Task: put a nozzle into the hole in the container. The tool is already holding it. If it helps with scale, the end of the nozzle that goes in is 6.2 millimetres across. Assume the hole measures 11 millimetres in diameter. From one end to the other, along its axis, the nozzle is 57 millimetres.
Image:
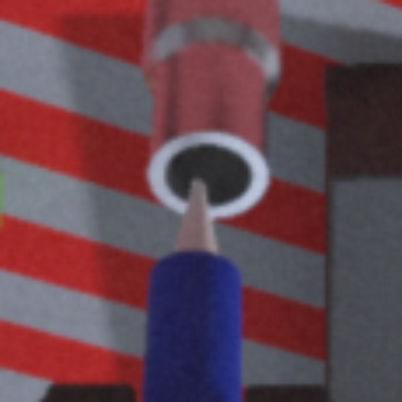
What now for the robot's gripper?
It's lined up and straight, so push it straight in.
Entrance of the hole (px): [208, 176]
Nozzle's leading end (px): [198, 183]
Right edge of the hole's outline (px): [252, 177]
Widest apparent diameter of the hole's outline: 89 px
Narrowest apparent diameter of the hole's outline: 64 px
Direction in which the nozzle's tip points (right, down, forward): [-0.03, -0.74, 0.67]
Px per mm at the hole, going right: 8.1
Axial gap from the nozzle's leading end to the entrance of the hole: 2 mm
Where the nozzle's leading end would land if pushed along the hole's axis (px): [198, 174]
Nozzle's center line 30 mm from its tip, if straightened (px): [191, 376]
